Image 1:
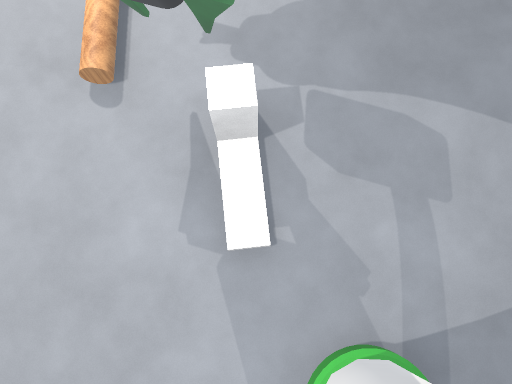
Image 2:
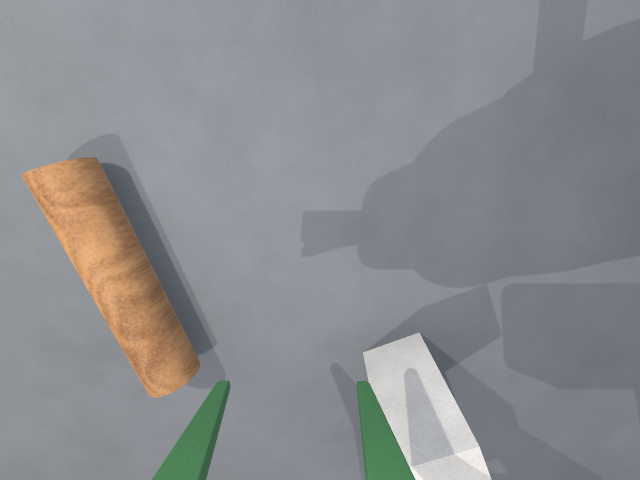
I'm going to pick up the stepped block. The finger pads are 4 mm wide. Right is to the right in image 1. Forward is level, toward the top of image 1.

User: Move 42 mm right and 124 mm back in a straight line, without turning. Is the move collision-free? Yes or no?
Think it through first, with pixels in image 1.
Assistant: Path of the gripper's tip: (177, 22) to (236, 195)
Height above the table: 58 mm to 58 mm
After 28 mm, a finger hits the stepped block at (223, 66).
Answer: No
